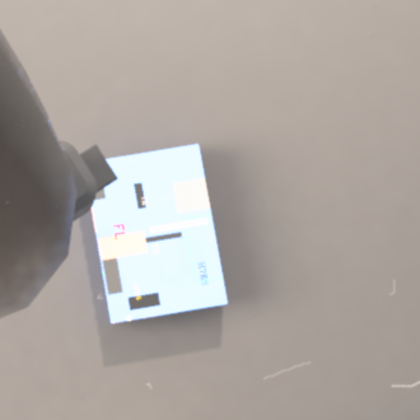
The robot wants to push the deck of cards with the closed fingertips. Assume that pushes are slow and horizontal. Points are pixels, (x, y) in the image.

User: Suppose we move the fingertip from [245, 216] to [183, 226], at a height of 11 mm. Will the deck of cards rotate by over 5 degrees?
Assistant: No.
